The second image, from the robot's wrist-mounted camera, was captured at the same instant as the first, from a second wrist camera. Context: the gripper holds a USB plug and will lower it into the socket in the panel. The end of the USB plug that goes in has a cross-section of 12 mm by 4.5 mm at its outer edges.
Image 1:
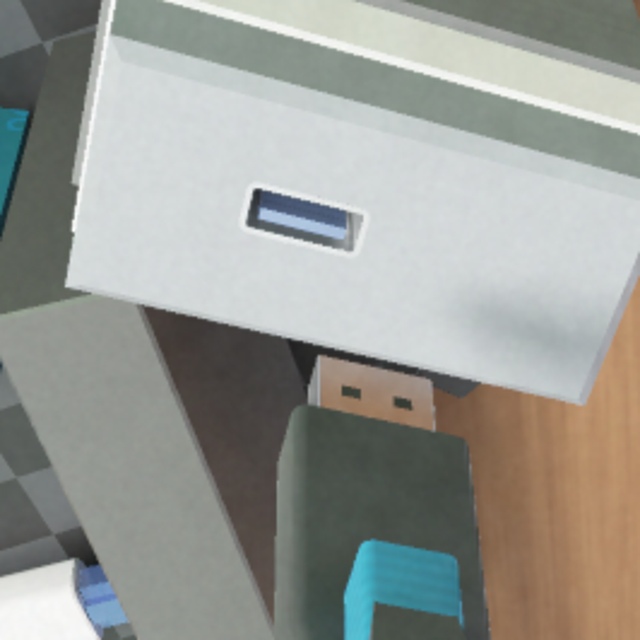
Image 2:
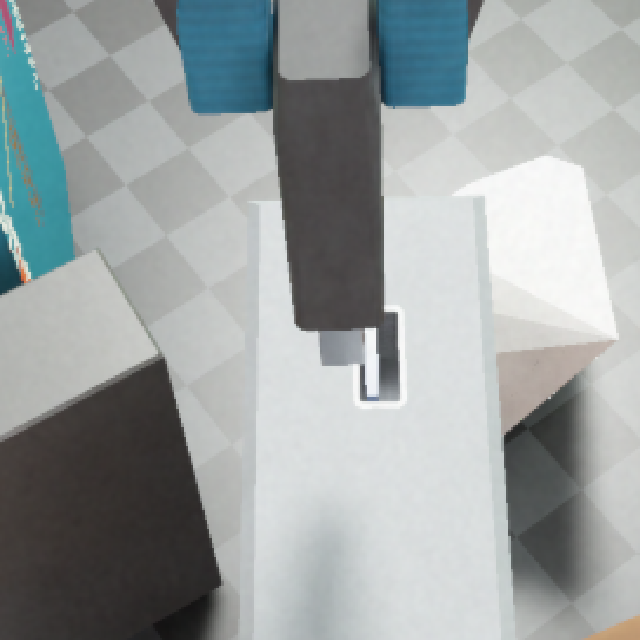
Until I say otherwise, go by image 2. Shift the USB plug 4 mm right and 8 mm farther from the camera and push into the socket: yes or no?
Yes. It's already straight, so go ahead.
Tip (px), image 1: [369, 384]
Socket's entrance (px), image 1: [304, 220]
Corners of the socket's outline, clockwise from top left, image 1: [253, 186], [364, 214], [353, 253], [244, 226]
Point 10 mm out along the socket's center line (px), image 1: [304, 266]
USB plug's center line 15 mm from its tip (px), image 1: [374, 471]
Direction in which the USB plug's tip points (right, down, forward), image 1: [-0.10, -0.68, 0.73]
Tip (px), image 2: [341, 315]
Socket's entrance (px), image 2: [379, 356]
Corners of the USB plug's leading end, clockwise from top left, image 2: [319, 267], [361, 265], [364, 366], [320, 367]
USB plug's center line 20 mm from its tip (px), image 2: [335, 210]
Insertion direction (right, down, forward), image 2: [0.02, 0.52, 0.85]
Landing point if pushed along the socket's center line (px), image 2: [347, 416]
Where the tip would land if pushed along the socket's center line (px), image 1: [364, 267]
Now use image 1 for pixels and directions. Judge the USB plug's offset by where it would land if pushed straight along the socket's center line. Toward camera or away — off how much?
6 mm away from the camera.
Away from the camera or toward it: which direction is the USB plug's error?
Away from the camera.
